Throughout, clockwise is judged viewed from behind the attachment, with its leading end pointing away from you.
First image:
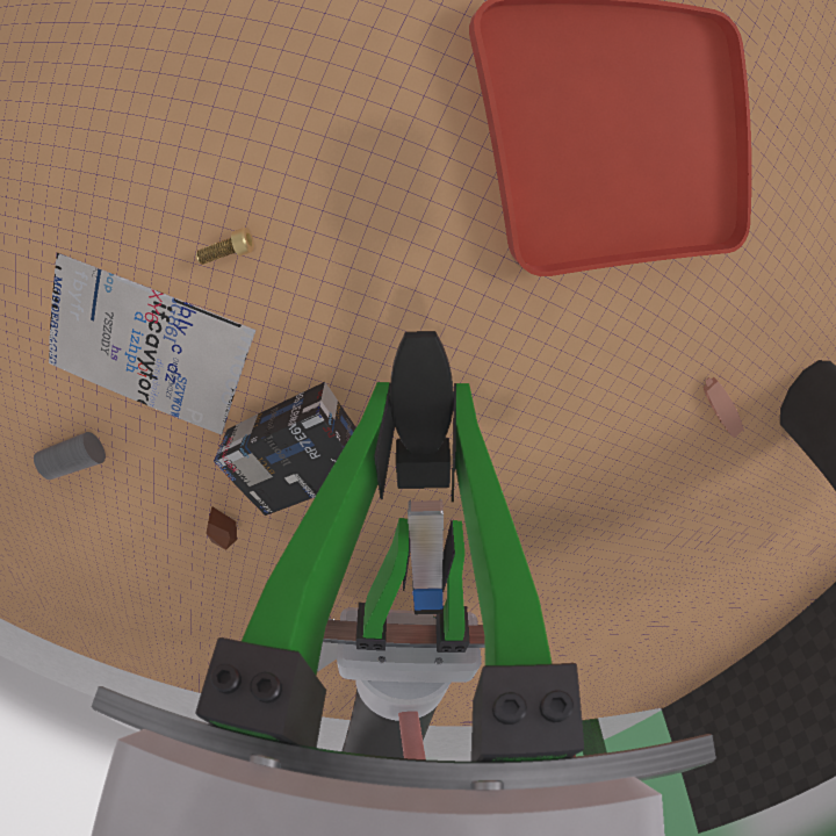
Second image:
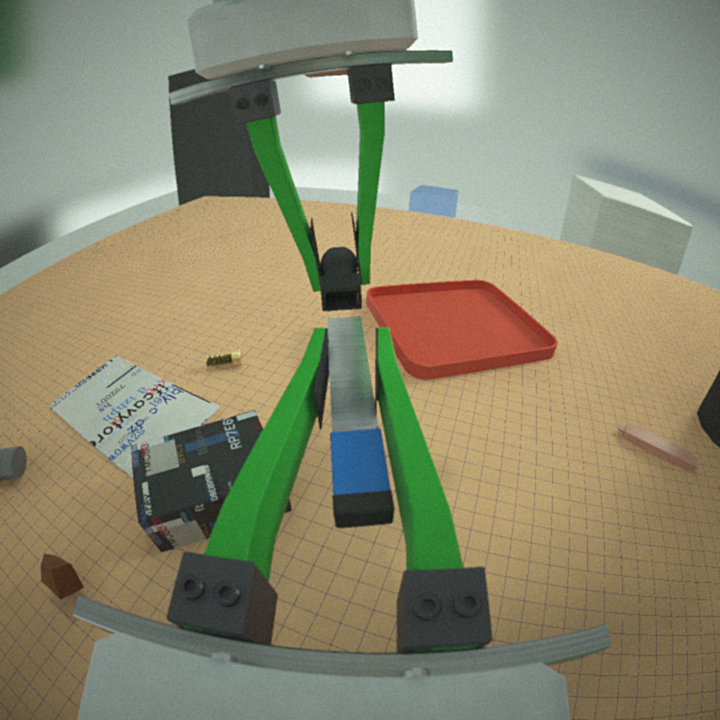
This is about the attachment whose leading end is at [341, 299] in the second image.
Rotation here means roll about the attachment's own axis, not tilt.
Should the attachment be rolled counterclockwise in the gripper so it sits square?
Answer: No

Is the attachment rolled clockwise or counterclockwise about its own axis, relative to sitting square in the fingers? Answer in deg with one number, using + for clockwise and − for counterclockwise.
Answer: -4.5
